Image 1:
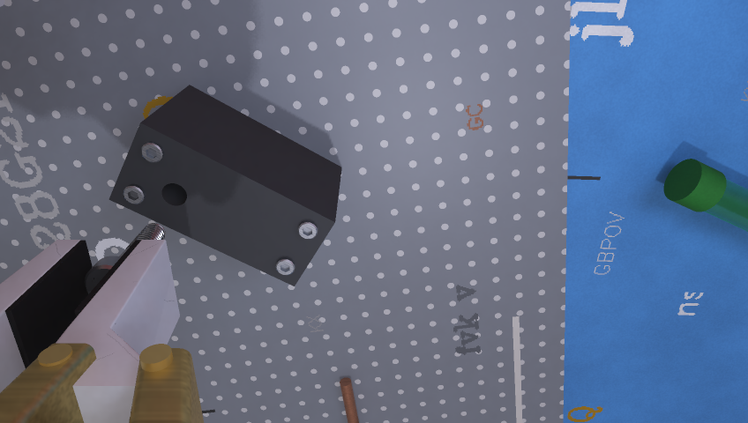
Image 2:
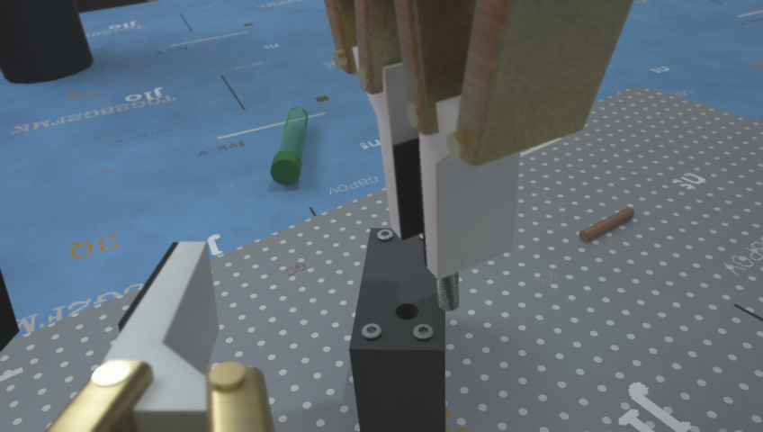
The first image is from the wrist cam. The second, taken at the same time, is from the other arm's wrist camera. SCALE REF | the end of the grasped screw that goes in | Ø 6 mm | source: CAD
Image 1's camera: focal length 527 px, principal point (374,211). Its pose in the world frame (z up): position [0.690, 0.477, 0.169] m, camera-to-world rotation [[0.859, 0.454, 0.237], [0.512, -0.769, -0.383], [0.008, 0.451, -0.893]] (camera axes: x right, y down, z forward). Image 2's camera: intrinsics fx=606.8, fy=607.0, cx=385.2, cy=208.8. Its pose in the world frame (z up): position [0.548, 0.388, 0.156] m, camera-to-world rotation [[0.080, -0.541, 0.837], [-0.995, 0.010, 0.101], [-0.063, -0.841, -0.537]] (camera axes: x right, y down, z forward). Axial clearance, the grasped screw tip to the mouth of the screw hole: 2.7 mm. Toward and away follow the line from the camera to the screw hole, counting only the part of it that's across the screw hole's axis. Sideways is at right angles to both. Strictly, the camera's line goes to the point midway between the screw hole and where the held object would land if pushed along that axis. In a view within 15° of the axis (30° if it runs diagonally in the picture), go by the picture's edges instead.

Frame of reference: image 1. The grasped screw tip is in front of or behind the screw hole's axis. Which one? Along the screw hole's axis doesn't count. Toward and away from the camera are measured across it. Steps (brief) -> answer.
Image 1: tip at (155,232), screw hole at (174,194)
Image 2: tip at (448,304), screw hole at (407,311)
Let g be the gap along the axis, d the offset away from image 1's camera, and s the offset to the right in image 1
s ≈ 2.0 mm
In image 1 it looks 11.2 mm out along the axis: 0.53 g + 0.85 d - 0.01 s = 11.2
In image 2 it looks 1.3 mm out along the axis: 0.74 g - 0.17 d + 0.65 s = 1.3
Solving: g = 2.7 mm, d = 11.5 mm
Answer: behind
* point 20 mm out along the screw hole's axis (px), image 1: (146,230)
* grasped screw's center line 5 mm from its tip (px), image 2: (448,290)
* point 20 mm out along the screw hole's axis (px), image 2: (403,254)
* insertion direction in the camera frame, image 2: [0.06, 0.84, 0.54]
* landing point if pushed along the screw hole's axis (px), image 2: (449,311)
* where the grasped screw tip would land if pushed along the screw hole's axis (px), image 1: (158,227)
